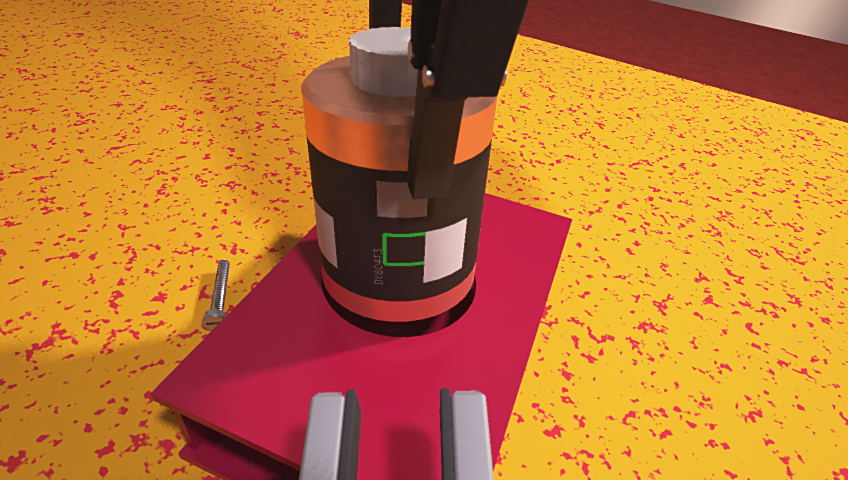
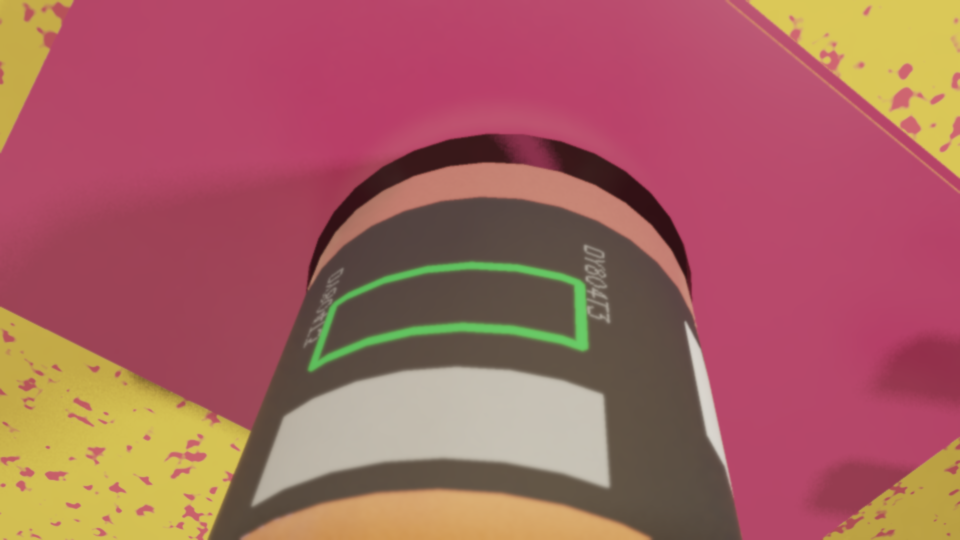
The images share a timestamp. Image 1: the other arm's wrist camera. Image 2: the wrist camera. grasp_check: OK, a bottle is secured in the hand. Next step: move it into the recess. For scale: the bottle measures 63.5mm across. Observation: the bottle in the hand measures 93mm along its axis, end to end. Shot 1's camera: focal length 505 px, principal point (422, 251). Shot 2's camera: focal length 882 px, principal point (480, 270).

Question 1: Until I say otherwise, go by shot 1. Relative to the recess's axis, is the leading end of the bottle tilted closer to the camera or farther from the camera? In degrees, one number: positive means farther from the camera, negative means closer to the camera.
-3
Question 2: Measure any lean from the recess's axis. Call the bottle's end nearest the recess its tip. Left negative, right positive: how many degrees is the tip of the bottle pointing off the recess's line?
3°
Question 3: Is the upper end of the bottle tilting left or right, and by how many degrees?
Left, 3 degrees
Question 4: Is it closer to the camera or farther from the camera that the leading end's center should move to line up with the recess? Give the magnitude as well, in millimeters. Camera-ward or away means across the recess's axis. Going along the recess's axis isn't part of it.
0.1 mm farther
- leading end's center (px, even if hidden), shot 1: (398, 270)
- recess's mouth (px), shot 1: (399, 276)
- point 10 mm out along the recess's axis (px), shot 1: (400, 259)
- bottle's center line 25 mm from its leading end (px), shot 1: (399, 221)
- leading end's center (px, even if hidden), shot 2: (499, 326)
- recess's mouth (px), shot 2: (498, 311)
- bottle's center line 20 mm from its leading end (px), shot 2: (491, 407)
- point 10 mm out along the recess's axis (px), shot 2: (500, 347)
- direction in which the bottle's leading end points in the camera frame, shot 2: [0.07, -0.56, 0.83]
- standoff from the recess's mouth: 3.4 mm
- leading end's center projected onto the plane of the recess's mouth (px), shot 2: (498, 314)
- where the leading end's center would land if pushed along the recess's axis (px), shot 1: (398, 276)
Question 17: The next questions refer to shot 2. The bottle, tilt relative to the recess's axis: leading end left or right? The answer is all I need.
right
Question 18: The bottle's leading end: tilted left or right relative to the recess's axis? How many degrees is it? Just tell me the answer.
4 deg right
